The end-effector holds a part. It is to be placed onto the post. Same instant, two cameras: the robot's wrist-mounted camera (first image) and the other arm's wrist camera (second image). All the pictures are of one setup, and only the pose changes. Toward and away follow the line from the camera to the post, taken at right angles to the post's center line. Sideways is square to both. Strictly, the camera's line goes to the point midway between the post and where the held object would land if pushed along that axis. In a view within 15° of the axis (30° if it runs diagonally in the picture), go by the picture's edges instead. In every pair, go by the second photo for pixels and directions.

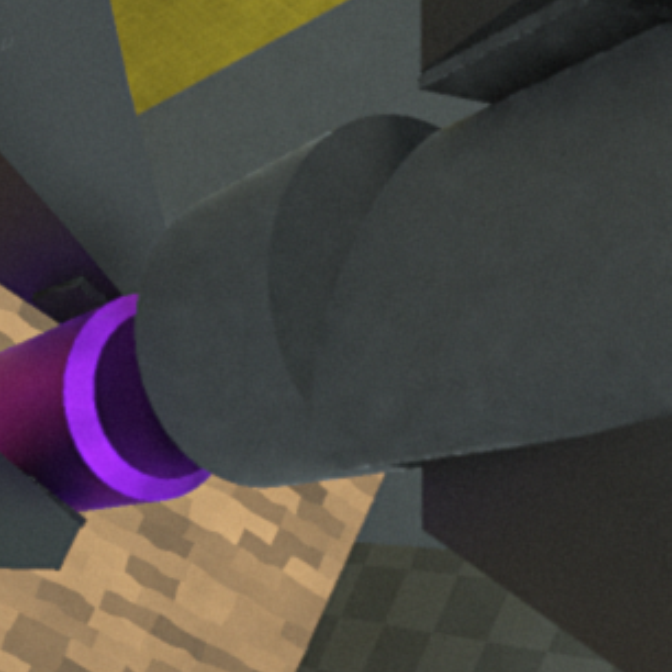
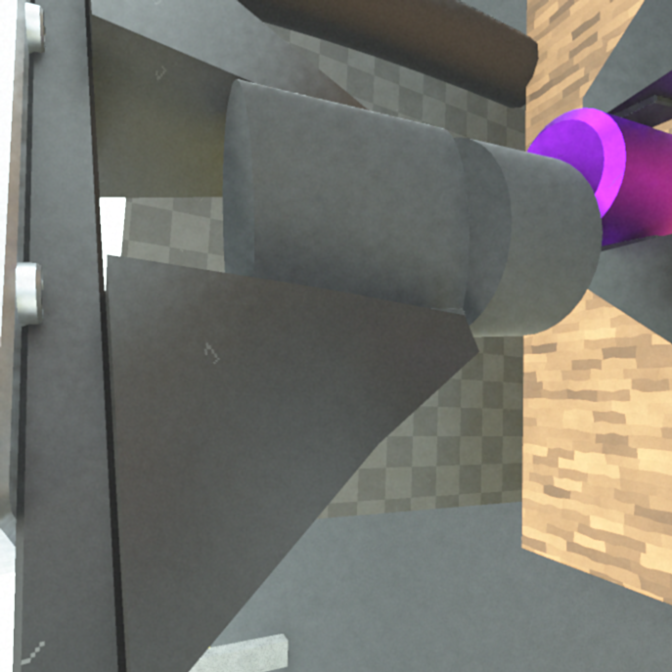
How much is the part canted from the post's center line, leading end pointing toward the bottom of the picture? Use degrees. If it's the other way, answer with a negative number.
0
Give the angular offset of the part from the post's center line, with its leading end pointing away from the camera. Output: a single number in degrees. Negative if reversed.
0
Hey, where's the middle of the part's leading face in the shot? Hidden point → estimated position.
(523,249)
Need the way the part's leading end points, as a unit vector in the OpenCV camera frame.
[0.88, -0.03, 0.48]

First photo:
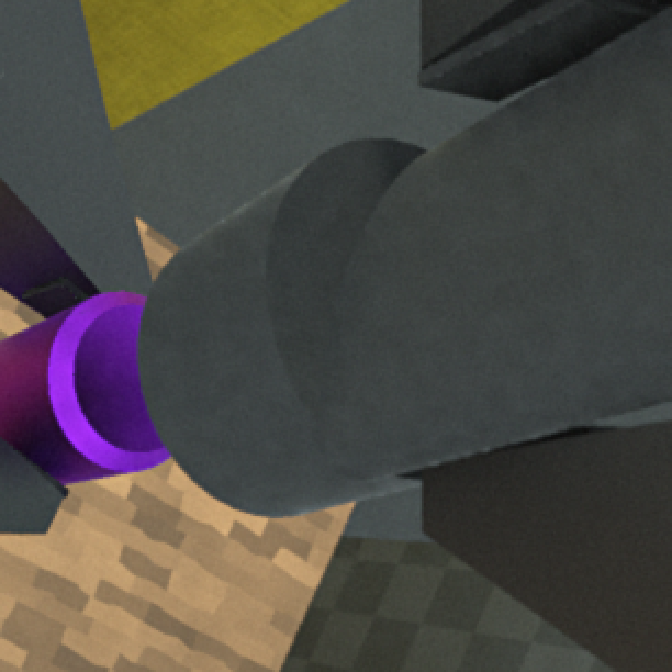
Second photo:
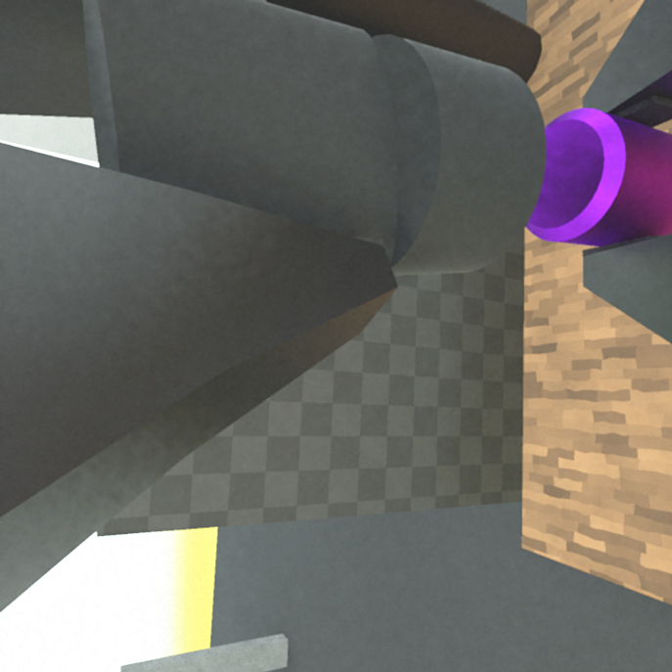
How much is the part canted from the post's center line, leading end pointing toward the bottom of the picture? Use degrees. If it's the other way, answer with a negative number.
-3
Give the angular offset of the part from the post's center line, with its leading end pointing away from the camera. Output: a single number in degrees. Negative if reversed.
+5
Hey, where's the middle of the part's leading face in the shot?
(463,175)
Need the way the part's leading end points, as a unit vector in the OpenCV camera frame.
[0.84, -0.11, 0.53]

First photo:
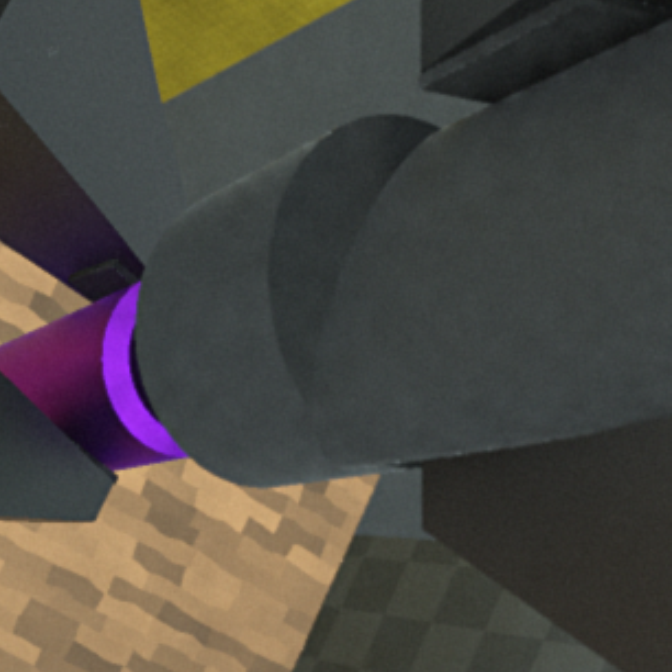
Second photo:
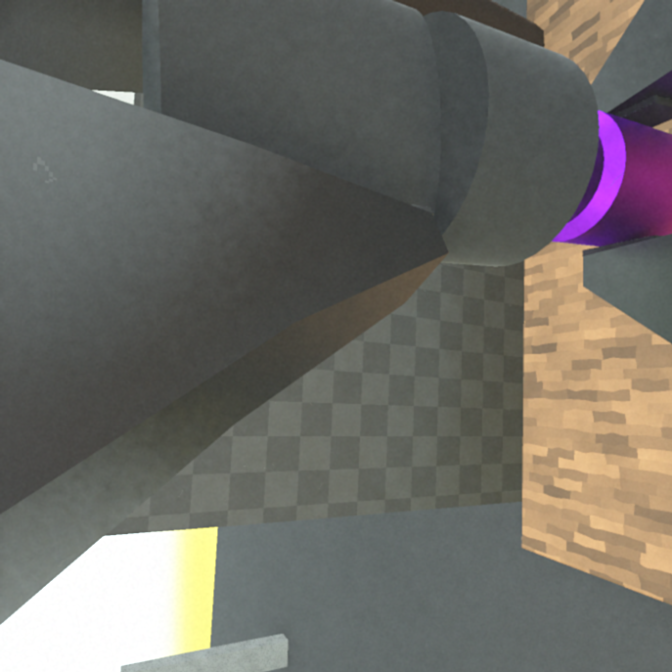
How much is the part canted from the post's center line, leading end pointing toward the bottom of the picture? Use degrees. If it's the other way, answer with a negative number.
0
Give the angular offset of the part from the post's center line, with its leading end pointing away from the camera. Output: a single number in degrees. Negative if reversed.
0
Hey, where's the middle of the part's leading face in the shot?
(508,165)
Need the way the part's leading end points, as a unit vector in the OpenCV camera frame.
[0.88, -0.03, 0.48]

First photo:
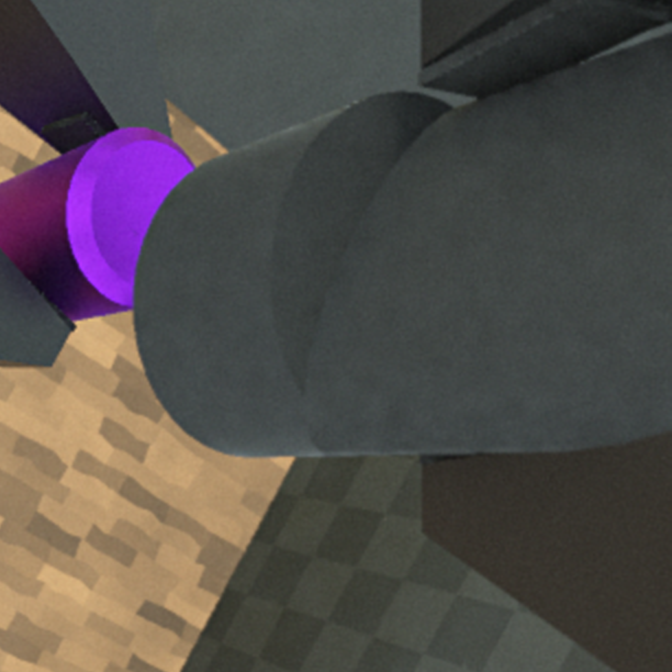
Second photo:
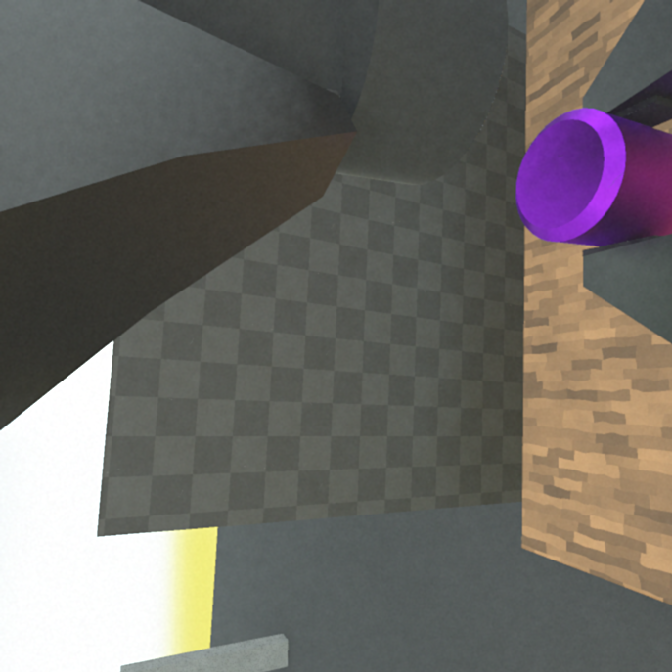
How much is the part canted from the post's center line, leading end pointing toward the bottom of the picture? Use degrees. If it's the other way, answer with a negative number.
0
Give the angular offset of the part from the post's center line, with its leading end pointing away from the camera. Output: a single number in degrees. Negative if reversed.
+1
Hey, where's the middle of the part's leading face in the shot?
(432,78)
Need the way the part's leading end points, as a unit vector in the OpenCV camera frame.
[0.87, -0.05, 0.48]

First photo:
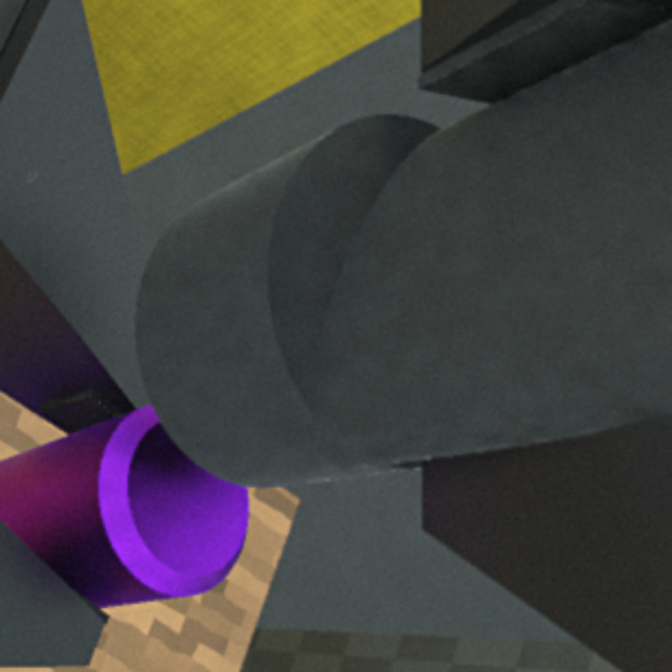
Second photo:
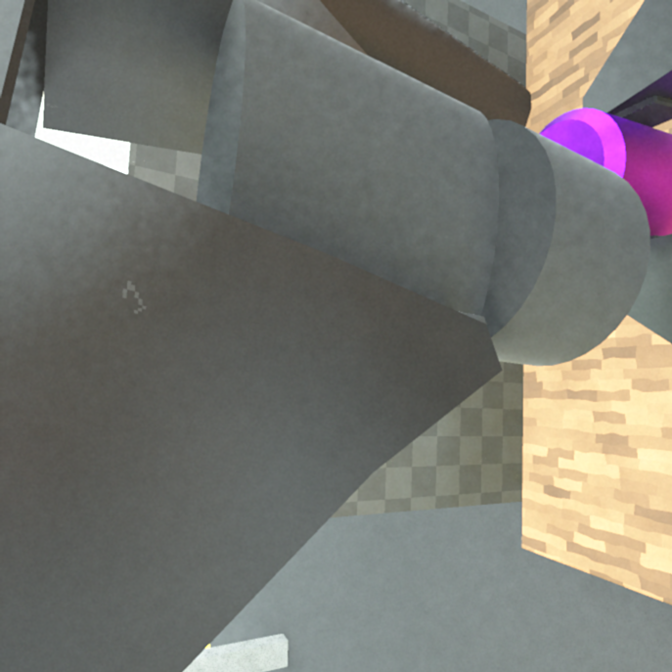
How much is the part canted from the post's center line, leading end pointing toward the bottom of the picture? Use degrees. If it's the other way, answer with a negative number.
+8
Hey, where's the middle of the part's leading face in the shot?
(547,267)
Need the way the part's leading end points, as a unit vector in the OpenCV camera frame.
[0.85, 0.10, 0.51]
